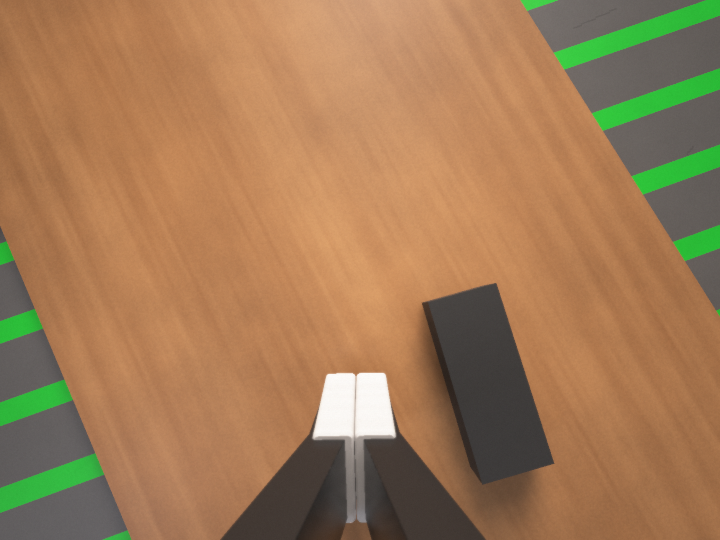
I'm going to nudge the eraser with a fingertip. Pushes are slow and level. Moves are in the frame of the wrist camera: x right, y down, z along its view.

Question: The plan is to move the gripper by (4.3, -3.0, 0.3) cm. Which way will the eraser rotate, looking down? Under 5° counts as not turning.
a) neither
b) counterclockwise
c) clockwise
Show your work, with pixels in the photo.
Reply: The push goes from (356, 406) to (488, 311).
In the photo, it goes mostly right.
The center of mass is at (482, 377).
The push's line passes above the center of mass.
Pushing right, above the center of mass, turns it clockwise.
Answer: c
